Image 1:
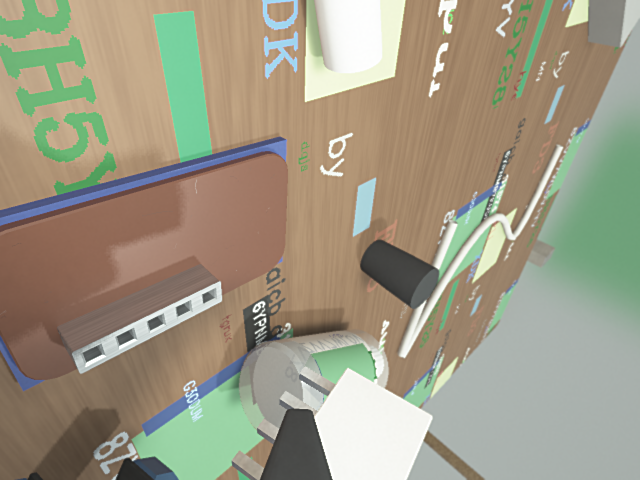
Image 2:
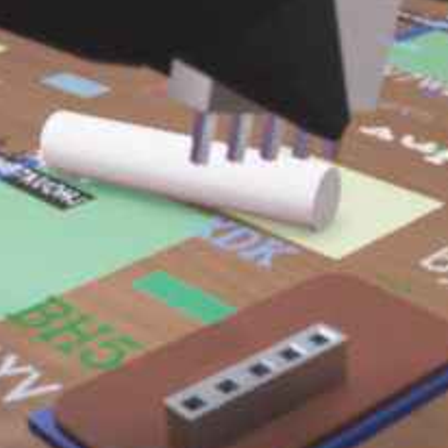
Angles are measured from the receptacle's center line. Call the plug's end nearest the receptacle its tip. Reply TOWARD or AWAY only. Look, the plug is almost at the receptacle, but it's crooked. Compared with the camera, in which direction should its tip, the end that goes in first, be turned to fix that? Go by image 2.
AWAY

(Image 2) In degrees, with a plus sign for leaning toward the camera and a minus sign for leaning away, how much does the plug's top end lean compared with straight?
-8°

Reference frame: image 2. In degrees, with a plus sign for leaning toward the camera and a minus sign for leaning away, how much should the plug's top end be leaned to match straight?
+8°

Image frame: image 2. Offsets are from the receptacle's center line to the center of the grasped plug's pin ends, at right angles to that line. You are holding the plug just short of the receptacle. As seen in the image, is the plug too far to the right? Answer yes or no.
Yes

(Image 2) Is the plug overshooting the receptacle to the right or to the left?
right

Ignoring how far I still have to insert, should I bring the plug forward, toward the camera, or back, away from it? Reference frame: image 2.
I should bring it forward.

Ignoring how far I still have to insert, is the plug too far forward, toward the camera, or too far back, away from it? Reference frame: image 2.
It's too far back.

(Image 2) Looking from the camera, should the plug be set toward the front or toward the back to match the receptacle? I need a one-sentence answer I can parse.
It should be set toward the front.

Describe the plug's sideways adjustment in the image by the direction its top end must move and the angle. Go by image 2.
Left, 12°
